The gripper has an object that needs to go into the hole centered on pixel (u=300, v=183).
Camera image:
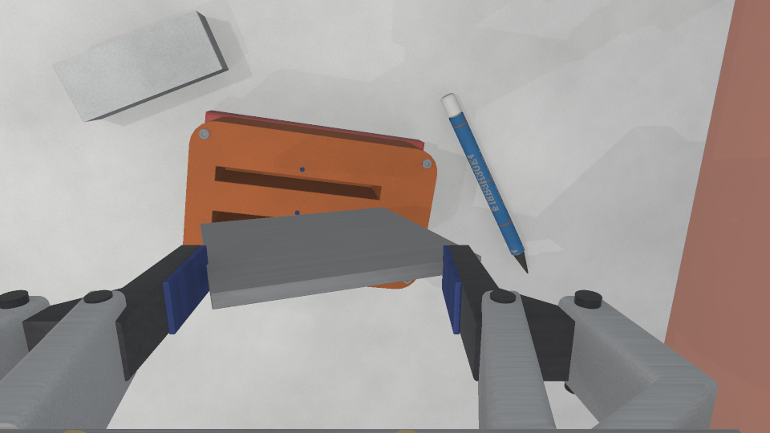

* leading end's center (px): (298, 219)
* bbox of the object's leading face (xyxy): [200, 207, 383, 234]
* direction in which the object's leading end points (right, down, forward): [-0.37, -0.20, 0.91]
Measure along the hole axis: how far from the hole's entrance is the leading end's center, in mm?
Hard to tell from nearly end-on: probably 14 to 36 mm. A look from the side would help.
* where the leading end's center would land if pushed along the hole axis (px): (299, 200)
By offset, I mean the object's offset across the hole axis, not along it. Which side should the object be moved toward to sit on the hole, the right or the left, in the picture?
right
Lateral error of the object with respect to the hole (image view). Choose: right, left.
Left
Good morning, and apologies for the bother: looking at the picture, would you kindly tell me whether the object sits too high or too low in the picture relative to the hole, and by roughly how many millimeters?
Too low, by 6.9 mm
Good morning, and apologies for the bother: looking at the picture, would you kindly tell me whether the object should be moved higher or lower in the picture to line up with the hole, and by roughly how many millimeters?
Higher, by 6.9 mm
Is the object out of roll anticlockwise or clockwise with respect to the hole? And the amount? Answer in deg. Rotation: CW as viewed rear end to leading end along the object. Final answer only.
anticlockwise, 9°
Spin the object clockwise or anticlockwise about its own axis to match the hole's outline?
clockwise
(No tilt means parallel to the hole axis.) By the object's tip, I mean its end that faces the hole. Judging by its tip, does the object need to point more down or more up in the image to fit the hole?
up
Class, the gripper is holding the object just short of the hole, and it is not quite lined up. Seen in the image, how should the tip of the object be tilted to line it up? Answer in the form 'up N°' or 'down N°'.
up 2°
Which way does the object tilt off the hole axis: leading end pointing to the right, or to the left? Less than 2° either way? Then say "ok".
left
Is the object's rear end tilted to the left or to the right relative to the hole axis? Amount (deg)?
right, 13°
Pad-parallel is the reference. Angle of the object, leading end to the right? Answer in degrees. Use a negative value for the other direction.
-21
